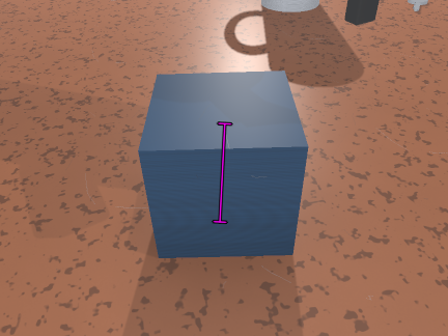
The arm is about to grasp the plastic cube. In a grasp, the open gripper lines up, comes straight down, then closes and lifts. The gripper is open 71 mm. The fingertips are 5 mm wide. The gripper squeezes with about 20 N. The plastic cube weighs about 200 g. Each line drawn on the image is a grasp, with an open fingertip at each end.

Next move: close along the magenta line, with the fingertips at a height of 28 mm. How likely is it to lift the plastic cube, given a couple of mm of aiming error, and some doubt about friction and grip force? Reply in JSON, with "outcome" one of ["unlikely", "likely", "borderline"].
{"outcome": "likely"}
